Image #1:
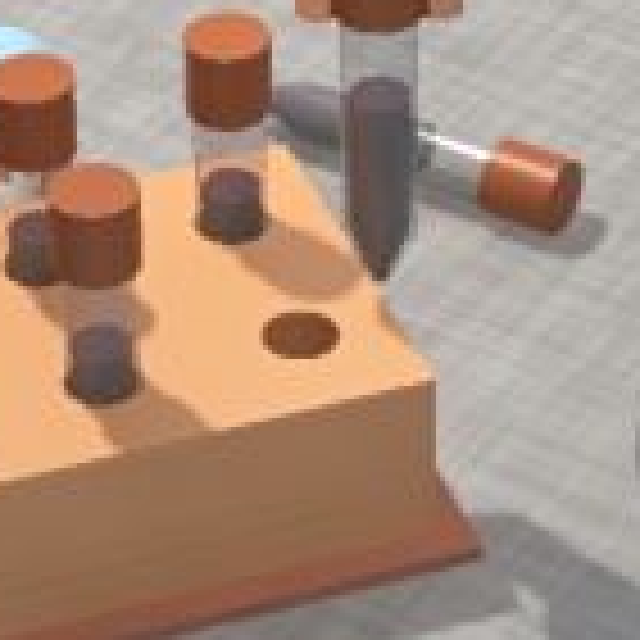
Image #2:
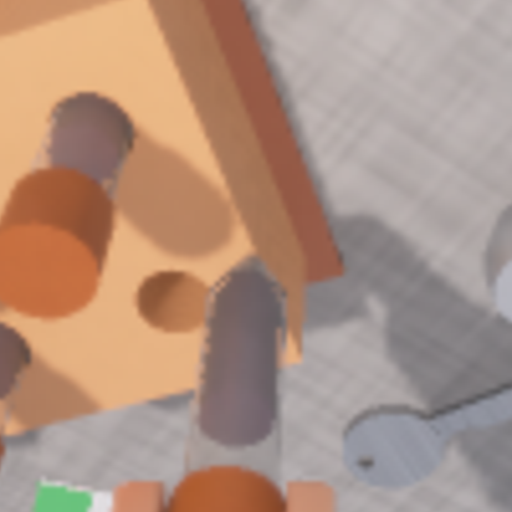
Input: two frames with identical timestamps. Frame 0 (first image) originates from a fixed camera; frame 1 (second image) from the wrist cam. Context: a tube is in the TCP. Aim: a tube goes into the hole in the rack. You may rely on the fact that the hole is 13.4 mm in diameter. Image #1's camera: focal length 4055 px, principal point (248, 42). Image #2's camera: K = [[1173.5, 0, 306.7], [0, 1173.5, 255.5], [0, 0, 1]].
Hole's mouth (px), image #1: (301, 334)
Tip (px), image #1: (379, 281)
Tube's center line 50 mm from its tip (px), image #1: (379, 31)
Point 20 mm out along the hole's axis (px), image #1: (299, 236)
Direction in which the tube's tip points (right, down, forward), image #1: [0.02, 0.83, 0.55]
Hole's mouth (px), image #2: (174, 302)
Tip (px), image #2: (251, 261)
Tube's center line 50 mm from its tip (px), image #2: (230, 484)
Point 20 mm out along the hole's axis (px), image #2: (160, 378)
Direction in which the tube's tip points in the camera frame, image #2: [0.02, -0.57, 0.82]
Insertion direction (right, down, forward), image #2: [0.02, -0.56, 0.83]
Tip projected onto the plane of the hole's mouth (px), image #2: (252, 251)
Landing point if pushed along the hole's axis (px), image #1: (379, 294)
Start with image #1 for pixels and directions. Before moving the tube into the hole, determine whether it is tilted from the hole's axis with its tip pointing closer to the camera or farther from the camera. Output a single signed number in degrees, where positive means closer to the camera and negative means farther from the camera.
0
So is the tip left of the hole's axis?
No
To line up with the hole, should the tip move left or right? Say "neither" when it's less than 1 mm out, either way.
Left
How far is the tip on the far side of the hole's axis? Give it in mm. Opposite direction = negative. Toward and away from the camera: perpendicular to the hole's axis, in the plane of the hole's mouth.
10.9
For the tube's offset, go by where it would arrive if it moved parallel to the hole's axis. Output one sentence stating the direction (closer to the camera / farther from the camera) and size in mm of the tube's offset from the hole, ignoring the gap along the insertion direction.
The tube is 10.9 mm farther from the camera.
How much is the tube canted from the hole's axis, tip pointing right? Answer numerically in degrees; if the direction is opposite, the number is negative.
0
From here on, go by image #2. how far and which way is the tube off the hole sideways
11.6 mm right
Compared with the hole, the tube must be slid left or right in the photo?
Left
